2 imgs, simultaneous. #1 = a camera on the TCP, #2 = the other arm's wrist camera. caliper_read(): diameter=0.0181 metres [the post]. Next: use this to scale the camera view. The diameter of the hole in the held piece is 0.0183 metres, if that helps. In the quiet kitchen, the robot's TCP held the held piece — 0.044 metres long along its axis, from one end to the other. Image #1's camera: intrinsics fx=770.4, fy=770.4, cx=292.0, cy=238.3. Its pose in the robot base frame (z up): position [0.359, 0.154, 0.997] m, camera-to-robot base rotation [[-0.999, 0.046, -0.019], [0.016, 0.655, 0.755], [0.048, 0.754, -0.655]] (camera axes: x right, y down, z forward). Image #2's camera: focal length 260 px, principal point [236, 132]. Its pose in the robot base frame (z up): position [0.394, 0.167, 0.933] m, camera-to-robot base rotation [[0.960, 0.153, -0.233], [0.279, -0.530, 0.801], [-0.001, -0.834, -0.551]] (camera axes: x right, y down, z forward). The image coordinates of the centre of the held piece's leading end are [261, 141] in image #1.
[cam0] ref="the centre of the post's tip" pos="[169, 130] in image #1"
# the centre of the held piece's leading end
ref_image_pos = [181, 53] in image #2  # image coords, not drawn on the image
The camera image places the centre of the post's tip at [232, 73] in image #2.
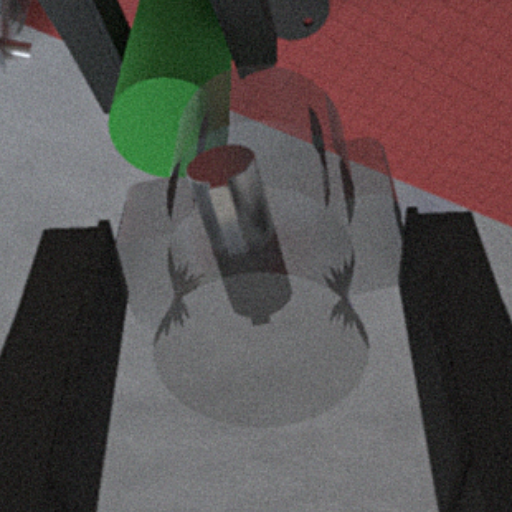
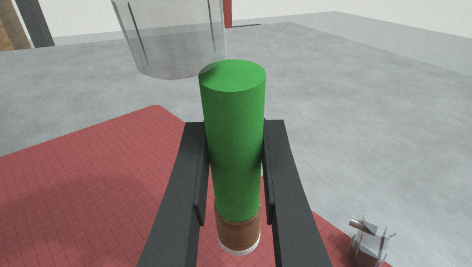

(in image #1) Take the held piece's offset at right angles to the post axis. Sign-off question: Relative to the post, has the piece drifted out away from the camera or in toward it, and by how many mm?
In toward the camera, 2.4 mm
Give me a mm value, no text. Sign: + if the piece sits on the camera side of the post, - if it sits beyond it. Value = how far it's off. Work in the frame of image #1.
2.4
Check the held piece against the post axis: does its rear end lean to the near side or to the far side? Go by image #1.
Near side
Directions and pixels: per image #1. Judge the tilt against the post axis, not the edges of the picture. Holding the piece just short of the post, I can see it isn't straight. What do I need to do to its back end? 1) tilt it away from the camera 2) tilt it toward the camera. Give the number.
1
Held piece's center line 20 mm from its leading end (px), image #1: [261, 219]
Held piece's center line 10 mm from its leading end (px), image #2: [172, 16]
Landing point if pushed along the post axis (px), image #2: [183, 69]
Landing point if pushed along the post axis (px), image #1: [260, 125]
